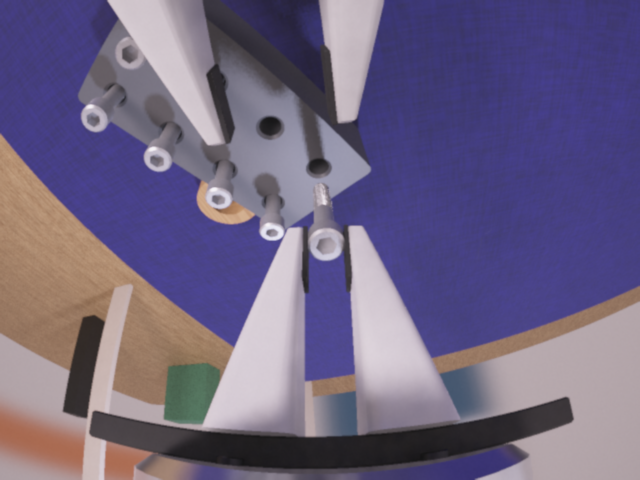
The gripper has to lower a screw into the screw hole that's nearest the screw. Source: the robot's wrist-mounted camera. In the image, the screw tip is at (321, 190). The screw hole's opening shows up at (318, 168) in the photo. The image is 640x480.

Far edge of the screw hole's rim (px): (319, 176)
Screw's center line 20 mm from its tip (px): (323, 212)
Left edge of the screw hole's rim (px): (308, 169)
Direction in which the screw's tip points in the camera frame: [-0.04, -0.50, 0.86]
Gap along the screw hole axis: 7.0 mm
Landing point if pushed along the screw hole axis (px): (319, 177)
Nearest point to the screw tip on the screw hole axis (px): (320, 180)
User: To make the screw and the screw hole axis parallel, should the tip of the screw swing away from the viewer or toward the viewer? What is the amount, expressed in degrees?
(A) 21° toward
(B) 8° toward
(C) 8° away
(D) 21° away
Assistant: A
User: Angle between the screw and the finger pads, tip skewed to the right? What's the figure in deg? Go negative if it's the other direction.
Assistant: -2
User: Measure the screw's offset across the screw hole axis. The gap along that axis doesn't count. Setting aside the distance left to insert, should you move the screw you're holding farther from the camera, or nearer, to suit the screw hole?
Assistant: Nearer
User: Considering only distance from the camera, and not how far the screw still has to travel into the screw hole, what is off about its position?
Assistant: It is too far from the camera
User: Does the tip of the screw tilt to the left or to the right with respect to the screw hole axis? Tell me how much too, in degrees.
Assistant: 0°
